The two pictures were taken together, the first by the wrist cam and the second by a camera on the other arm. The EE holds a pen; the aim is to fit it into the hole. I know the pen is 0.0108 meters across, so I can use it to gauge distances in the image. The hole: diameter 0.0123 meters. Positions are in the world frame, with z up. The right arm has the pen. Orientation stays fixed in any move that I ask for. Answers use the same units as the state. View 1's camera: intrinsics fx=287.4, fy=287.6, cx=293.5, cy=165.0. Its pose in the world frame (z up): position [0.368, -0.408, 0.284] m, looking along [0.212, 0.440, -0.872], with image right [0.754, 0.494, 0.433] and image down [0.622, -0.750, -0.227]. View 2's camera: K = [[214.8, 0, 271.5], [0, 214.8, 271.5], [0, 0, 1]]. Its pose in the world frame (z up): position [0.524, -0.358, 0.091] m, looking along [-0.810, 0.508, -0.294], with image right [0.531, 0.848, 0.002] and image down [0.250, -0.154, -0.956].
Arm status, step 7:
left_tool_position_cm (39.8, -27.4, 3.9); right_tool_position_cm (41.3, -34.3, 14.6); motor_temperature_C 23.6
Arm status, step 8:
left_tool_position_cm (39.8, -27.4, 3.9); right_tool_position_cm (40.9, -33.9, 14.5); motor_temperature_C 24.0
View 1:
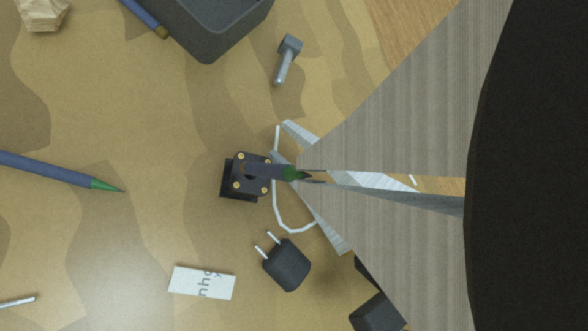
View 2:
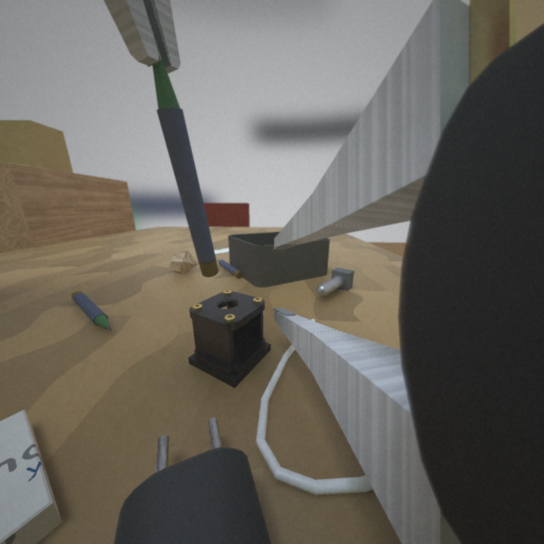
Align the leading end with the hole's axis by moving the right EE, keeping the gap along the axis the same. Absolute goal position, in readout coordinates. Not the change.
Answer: (41.8, -33.2, 14.5)
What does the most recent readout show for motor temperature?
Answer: 24.0 C
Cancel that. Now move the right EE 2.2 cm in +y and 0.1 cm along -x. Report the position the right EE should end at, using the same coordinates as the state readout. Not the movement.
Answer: (40.8, -31.7, 14.5)
